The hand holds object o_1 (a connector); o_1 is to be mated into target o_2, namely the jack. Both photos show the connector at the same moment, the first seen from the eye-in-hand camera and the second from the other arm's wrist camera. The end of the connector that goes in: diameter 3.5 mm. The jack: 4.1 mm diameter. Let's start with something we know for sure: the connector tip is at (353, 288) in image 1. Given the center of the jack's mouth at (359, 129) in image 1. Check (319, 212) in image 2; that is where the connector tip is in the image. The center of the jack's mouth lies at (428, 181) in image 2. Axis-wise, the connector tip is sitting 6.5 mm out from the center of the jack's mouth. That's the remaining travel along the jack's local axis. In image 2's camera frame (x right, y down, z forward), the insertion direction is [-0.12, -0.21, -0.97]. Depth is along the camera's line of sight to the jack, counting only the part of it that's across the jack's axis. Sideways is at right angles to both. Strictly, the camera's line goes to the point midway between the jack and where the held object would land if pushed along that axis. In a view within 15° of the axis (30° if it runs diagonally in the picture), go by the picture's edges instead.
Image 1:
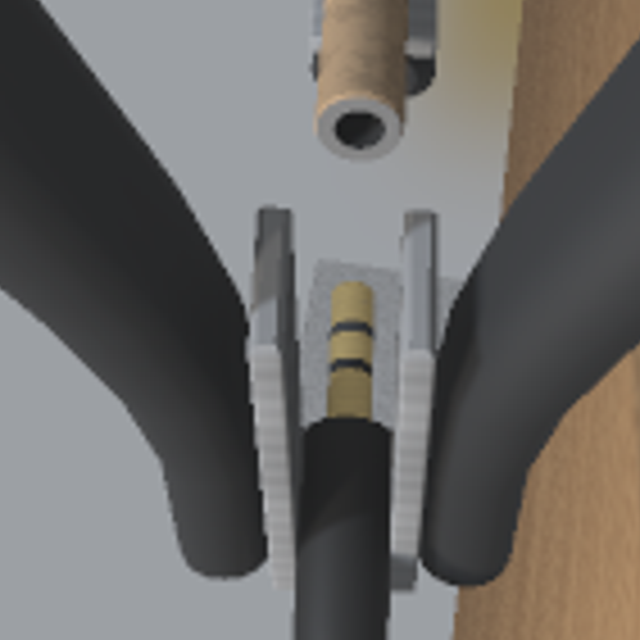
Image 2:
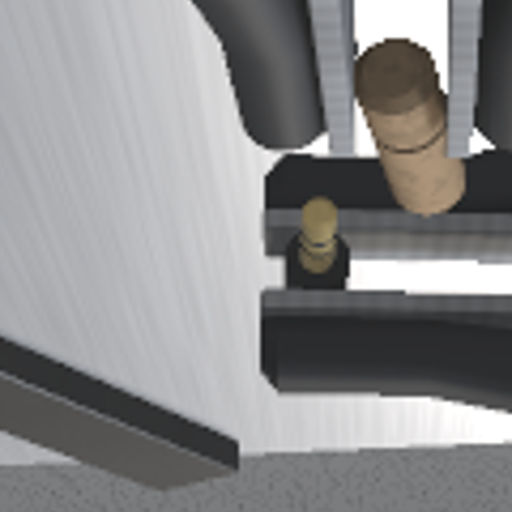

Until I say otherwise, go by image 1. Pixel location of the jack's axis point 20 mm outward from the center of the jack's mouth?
(349, 307)
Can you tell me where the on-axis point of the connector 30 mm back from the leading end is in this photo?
(341, 626)
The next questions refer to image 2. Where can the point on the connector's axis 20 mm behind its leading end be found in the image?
(316, 276)
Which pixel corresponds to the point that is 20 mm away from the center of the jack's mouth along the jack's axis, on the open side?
(451, 252)
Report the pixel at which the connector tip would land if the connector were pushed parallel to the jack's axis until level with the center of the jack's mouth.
(307, 188)
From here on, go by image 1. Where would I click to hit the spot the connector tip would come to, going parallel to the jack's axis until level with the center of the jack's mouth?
(356, 234)
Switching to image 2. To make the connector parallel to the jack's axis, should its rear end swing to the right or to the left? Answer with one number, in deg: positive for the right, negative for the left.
11
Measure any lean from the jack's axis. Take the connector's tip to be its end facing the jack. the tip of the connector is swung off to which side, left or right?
right
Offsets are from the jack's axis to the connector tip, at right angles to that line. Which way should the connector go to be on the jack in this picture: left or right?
right
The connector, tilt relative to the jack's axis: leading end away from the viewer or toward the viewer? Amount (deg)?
toward, 5°
